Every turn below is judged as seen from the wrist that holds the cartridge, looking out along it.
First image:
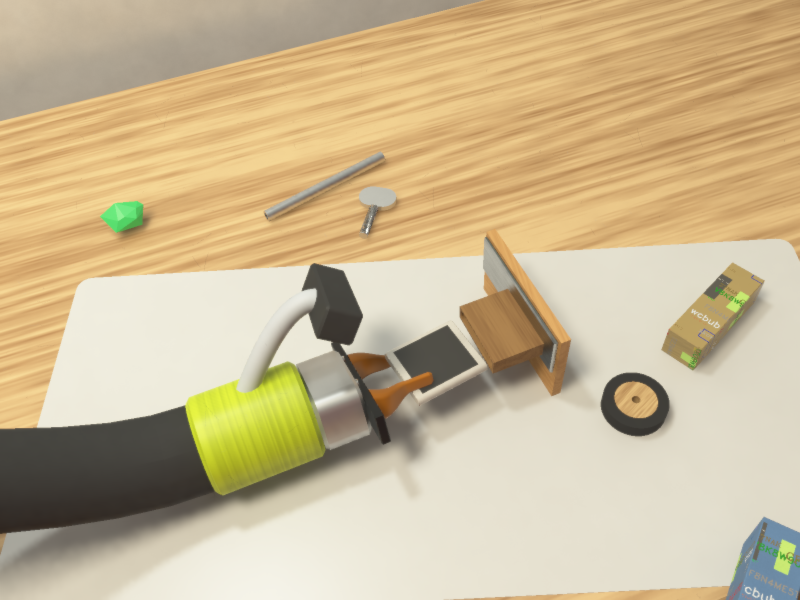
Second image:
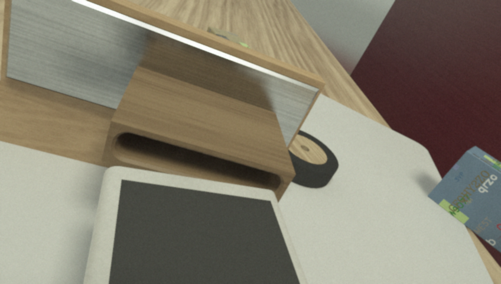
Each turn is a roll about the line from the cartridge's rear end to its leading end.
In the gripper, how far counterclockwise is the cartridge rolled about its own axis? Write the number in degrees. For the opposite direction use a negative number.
-25
